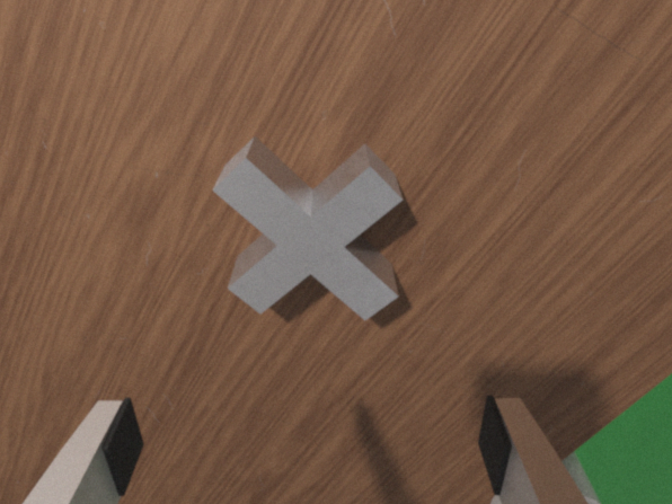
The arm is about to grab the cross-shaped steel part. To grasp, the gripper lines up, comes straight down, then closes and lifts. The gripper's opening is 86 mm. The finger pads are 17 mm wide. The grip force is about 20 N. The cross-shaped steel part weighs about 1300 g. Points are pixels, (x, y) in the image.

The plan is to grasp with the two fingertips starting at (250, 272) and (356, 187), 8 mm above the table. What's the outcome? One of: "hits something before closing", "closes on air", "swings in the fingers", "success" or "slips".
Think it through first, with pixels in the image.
Way in: a finger hits the cross-shaped steel part at (232, 290).
Answer: hits something before closing
